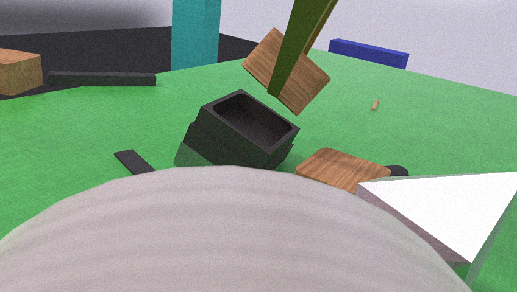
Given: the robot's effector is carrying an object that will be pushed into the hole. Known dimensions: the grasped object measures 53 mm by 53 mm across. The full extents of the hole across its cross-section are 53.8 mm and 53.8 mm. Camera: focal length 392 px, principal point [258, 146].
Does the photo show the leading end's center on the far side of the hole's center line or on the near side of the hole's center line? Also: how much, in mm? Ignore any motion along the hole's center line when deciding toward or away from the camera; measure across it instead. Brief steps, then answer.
Leading end at [270, 91], hole at [254, 117]
Gap along the axis ≈ 26.3 mm
Pushed straight in, it lands at [255, 119]
Its miss has a component of 1.1 px to the near side
Scale that way ≈ 0.59 px/mm
Offset = 1.1 / 0.59 = 1.9 mm
Answer: near side, 1.9 mm
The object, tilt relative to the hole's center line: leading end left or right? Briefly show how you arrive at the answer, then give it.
Leading end at [270, 91]
30 mm back along its center line: [298, 61]
If it were straight, that would be at [288, 56]
The difference has a component of 10.6 px right
At about 1.4 px/mm, that's 10.6 / 1.4 = 7.6 mm
Its rear end leans asin(7.6 / 30) = 15° that way, so its leading end points left
Answer: left
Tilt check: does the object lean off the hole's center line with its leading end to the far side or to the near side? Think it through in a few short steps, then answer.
If it were straight, the object would be seen about 67° from end-on
It's seen about 91° from end-on
Its rear end leans 91 - 67 = 24° to the far side, so its leading end points to the near side
Answer: near side
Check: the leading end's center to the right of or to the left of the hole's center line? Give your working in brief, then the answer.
Leading end at [270, 91], hole at [254, 117]
Gap along the axis ≈ 26.3 mm
Pushed straight in, it lands at [255, 119]
Its miss has a component of 2.3 px right
Scale that way ≈ 1.29 px/mm
Offset = 2.3 / 1.29 = 1.8 mm
Answer: right
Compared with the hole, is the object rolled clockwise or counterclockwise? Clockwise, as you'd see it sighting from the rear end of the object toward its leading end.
counterclockwise
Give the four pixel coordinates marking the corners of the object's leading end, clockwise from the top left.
[239, 63], [297, 116], [296, 116], [247, 71]
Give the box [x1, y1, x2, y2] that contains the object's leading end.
[239, 63, 297, 116]
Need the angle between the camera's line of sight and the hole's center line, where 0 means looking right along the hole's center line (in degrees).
63°
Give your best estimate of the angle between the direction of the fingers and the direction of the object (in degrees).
43°
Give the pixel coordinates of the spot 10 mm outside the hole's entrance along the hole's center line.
[259, 107]
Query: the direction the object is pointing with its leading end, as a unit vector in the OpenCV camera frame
[-0.67, 0.74, 0.10]
